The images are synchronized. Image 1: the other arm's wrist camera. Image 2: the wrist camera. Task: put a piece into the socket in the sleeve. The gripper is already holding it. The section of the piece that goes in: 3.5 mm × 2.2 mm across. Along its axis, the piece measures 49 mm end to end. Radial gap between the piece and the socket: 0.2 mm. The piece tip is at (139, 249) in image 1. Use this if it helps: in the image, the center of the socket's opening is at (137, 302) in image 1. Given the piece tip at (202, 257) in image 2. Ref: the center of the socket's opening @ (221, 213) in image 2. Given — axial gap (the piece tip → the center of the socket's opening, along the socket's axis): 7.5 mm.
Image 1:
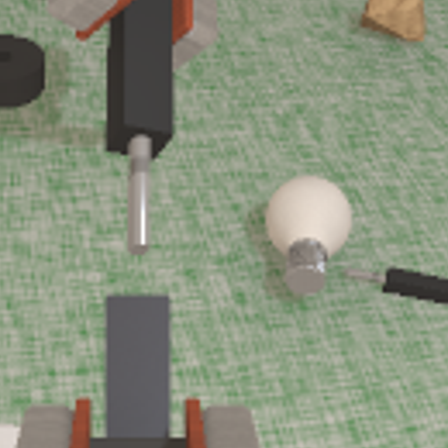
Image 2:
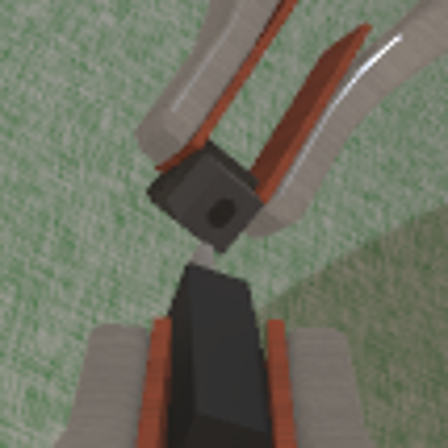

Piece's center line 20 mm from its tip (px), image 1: (139, 105)
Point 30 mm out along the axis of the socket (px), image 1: (137, 59)
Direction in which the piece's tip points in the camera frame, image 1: [0.00, 0.88, -0.48]
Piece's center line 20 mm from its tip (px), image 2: (208, 322)
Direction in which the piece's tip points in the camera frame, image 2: [-0.05, -0.16, 0.99]
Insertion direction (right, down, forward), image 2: [-0.14, -0.06, 0.99]
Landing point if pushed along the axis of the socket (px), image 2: (194, 243)
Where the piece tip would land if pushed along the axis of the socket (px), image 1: (139, 312)
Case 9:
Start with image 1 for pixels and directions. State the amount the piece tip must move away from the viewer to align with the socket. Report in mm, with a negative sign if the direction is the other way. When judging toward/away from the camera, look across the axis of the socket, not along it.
-5
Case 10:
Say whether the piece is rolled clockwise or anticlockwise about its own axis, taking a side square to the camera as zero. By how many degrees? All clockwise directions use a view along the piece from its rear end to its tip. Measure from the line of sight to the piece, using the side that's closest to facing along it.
Hard to tell from this view: probably between 6 deg anticlockwise and 60 deg anticlockwise. A closer look or another angle would help.
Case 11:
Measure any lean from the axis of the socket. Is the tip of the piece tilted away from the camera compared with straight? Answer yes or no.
no
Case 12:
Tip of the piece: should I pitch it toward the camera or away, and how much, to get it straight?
Away, 7°
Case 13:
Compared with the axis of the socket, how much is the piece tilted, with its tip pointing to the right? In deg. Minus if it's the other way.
0
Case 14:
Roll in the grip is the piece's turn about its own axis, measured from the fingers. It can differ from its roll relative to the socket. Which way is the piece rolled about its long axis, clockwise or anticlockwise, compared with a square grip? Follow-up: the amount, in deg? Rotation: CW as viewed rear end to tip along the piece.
Can't tell exactly from this view: somewhere between 27 deg clockwise and 6 deg anticlockwise. I'd look again from closer, or from another side.
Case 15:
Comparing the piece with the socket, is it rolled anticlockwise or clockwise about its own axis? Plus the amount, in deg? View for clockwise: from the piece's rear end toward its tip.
Unclear from this view: somewhere between 7 deg anticlockwise and 41 deg anticlockwise. I'd look again from closer, or from another side.
